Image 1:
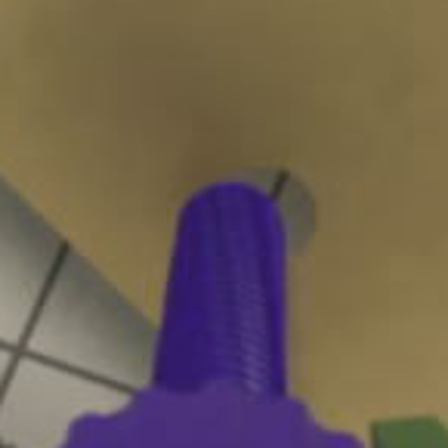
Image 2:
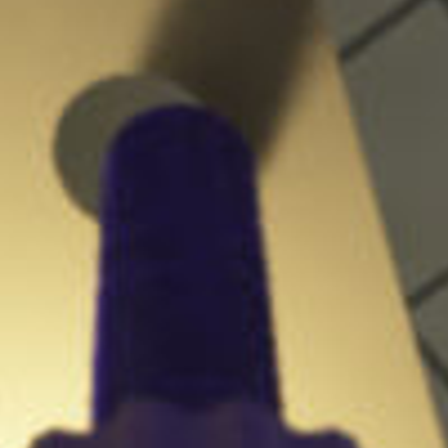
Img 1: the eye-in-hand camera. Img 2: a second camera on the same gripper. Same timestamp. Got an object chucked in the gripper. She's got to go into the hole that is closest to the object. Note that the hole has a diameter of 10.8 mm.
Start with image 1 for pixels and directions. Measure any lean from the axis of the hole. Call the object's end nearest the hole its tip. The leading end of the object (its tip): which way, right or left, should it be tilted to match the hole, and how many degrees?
Left, 6°
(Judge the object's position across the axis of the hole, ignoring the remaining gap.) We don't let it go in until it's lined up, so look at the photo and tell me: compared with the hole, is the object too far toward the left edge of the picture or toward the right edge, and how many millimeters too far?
Toward the left edge, 2.8 mm
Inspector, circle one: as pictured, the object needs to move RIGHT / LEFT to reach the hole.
Right
